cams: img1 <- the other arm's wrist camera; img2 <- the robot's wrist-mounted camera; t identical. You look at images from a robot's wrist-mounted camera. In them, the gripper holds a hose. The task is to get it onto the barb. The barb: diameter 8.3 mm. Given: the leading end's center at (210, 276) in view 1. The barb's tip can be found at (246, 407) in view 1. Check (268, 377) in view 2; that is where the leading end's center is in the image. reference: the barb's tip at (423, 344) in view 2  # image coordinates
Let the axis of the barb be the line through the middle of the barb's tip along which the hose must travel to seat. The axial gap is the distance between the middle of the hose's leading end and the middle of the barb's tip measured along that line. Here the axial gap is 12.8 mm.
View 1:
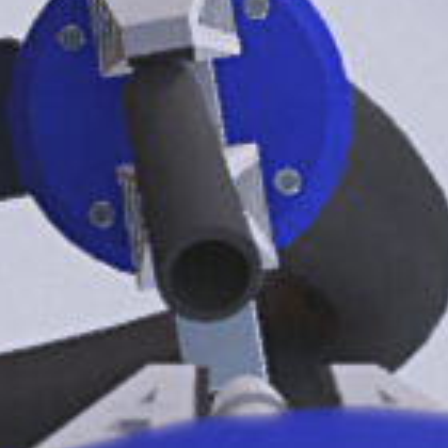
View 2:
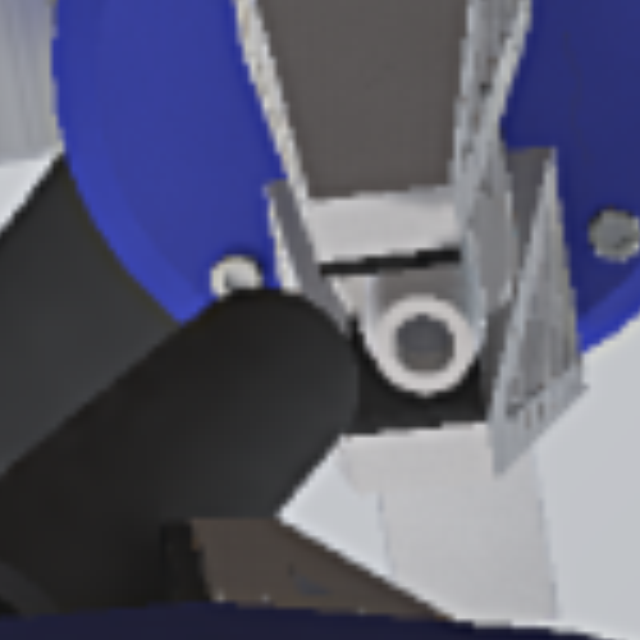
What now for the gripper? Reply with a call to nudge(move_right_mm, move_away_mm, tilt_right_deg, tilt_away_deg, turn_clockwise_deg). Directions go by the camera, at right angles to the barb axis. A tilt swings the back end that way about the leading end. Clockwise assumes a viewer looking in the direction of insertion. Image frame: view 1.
nudge(0.5, 9.6, 1, 11, 0)

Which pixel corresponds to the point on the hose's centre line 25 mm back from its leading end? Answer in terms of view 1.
(183, 179)

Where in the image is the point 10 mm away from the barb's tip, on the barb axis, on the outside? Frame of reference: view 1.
(236, 369)

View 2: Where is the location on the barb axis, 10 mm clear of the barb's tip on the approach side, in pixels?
(424, 388)

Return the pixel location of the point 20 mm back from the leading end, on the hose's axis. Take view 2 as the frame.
(180, 464)

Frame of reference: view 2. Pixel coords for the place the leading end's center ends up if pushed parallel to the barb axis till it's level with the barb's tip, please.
(278, 322)

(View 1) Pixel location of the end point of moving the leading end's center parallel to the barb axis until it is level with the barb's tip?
(219, 317)
